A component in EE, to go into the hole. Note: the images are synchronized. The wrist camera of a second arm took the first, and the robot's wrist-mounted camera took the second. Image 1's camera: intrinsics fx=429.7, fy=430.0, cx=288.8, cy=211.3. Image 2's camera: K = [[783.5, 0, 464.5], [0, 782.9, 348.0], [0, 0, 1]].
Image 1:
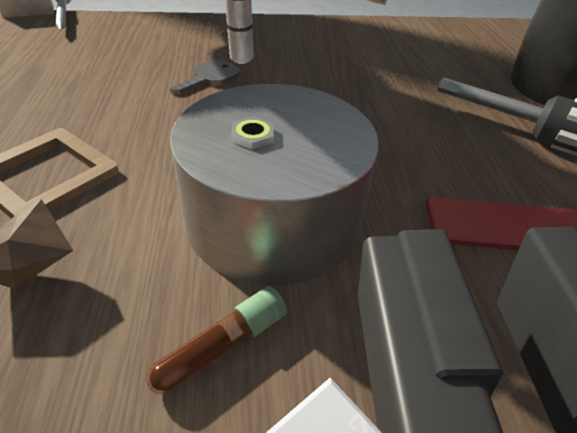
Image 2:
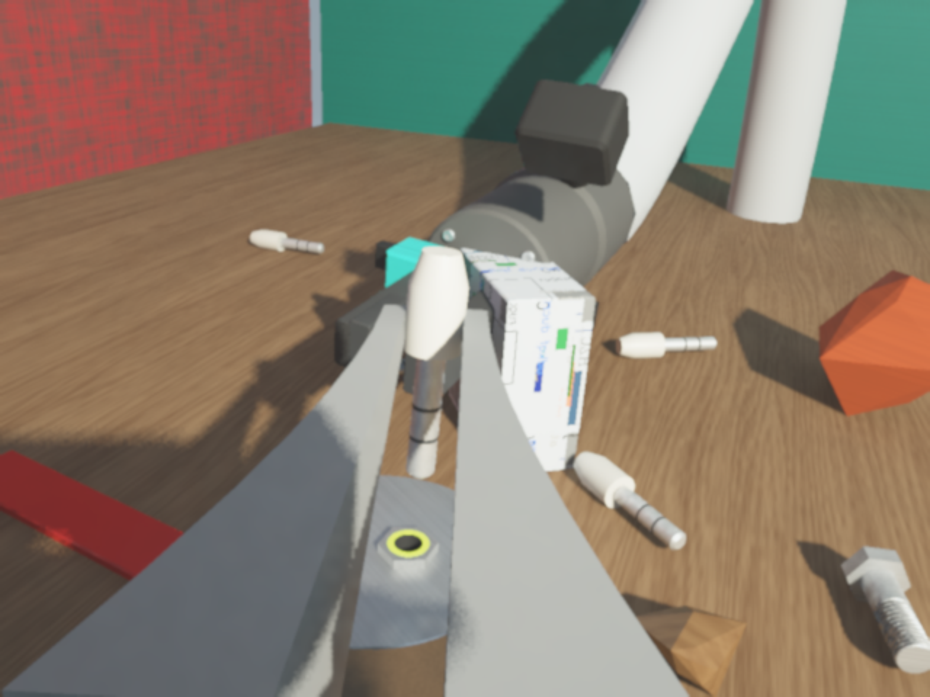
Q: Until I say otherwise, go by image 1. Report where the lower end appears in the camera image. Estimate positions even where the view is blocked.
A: (241, 59)
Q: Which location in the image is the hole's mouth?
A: (252, 128)
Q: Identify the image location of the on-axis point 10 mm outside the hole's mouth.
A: (252, 98)
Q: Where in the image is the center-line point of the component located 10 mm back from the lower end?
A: (239, 22)
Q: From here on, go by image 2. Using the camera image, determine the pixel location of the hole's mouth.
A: (408, 543)
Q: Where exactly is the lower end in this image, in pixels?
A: (419, 473)
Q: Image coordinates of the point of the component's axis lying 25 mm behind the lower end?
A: (430, 371)
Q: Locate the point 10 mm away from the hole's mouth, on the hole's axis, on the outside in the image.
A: (409, 508)
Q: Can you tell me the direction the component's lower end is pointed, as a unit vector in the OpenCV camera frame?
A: [-0.11, 0.93, 0.34]
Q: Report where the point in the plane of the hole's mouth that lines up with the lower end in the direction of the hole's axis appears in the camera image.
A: (416, 548)
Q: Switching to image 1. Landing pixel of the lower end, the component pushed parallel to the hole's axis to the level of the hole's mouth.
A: (243, 126)
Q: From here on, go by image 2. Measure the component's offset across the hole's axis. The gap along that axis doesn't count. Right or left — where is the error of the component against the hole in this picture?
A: Right
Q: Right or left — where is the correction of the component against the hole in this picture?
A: Left
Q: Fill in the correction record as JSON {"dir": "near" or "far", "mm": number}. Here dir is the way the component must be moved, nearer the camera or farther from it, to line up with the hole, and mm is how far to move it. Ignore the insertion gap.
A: {"dir": "far", "mm": 2}
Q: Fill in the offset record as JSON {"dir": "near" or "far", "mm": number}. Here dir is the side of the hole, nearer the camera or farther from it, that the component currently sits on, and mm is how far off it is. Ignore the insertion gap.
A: {"dir": "near", "mm": 2}
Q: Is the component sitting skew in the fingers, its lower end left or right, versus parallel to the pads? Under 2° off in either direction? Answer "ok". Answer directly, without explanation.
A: left
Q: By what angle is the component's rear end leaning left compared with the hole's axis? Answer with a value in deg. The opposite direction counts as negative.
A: -3
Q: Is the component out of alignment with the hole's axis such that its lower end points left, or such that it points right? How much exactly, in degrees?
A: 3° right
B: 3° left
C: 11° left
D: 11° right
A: B
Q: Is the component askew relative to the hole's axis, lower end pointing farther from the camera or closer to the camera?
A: closer
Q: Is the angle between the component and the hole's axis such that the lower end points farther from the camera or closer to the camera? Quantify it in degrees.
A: 3° closer
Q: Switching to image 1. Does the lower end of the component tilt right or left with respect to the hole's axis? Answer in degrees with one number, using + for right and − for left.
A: 2
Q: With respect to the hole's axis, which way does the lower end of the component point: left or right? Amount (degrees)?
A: 2° right
